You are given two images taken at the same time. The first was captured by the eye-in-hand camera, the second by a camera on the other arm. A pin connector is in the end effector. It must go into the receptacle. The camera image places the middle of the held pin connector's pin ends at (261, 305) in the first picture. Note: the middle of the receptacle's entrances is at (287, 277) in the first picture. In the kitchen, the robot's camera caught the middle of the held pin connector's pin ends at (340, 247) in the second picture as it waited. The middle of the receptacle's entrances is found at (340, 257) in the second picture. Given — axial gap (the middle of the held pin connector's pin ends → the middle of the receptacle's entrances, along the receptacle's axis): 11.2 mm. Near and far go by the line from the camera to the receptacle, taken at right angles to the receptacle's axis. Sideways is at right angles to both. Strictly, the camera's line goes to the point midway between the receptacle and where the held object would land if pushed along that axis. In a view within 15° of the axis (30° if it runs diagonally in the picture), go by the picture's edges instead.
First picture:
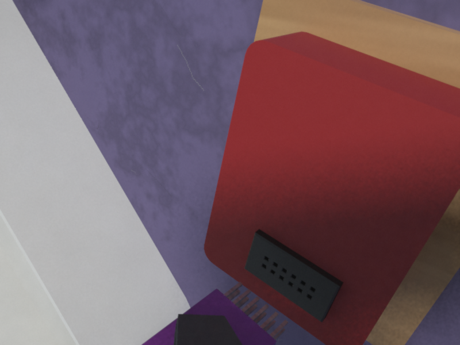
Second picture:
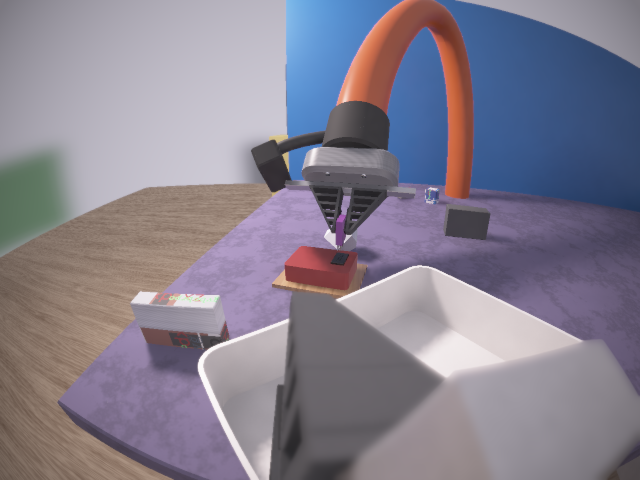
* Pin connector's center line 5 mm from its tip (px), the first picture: (246, 319)
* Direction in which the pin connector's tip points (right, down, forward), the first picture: [0.67, -0.33, 0.66]
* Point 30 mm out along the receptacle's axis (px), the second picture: (340, 228)
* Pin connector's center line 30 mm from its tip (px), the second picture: (341, 218)
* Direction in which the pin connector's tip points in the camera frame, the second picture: [0.00, 0.88, 0.48]
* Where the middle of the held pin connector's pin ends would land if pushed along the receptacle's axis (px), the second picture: (340, 257)
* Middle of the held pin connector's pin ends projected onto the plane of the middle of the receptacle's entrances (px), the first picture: (287, 278)
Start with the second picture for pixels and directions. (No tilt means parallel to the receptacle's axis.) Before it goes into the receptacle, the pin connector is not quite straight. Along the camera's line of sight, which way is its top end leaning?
Toward the camera
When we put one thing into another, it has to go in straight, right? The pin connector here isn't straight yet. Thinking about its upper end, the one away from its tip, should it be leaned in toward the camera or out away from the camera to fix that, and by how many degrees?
Out away from the camera, 6 degrees.
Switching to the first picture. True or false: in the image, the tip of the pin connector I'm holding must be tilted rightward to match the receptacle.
False
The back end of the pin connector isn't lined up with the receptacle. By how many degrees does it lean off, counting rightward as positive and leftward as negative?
-5°
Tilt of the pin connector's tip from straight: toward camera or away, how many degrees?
Toward, 4°
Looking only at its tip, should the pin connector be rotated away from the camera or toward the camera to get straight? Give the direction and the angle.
Away from the camera, 4°
